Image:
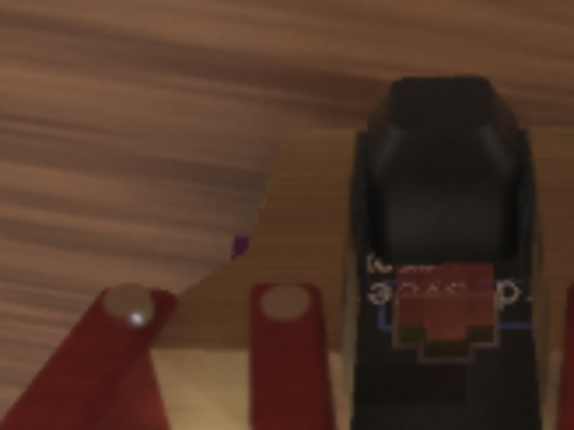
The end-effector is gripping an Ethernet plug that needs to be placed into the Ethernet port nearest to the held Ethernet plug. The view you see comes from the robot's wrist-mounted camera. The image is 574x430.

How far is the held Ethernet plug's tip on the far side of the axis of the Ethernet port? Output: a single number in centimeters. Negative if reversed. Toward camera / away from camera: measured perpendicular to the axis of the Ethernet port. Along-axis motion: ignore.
-0.03

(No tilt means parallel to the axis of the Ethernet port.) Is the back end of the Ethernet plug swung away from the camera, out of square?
Yes

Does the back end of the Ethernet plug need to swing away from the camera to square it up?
No

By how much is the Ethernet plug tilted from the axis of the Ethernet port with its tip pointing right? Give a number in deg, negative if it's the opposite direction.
1

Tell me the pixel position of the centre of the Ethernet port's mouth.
(445, 319)

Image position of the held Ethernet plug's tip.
(446, 308)

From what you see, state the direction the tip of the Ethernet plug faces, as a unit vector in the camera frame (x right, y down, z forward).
[0.03, 0.80, 0.59]

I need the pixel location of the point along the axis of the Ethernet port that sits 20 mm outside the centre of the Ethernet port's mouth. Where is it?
(444, 225)

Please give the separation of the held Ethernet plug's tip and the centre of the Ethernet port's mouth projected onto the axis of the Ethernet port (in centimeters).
0.31

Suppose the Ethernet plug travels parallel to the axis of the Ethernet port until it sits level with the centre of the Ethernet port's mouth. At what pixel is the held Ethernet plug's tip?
(446, 321)

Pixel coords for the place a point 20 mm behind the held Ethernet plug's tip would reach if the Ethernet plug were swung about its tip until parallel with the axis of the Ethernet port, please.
(445, 211)
